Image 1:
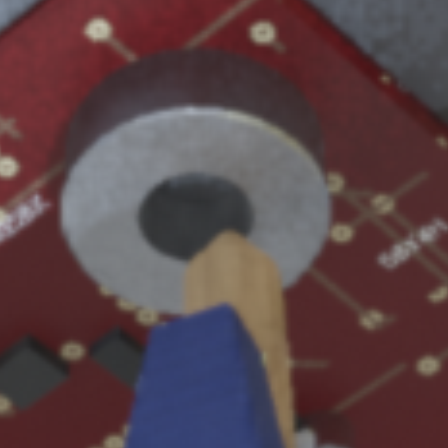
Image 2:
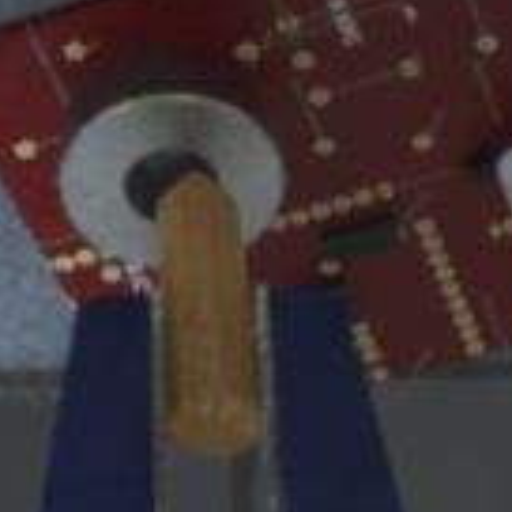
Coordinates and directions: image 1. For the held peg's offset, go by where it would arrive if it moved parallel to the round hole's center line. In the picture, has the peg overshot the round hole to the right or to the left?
It has overshot to the right.
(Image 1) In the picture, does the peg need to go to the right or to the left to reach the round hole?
It needs to go to the left.
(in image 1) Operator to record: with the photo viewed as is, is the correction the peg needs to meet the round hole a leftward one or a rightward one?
Leftward
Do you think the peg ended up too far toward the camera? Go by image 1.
No
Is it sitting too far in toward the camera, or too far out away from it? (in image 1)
Too far out away from it
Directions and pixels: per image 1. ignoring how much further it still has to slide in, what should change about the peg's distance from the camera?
make it closer
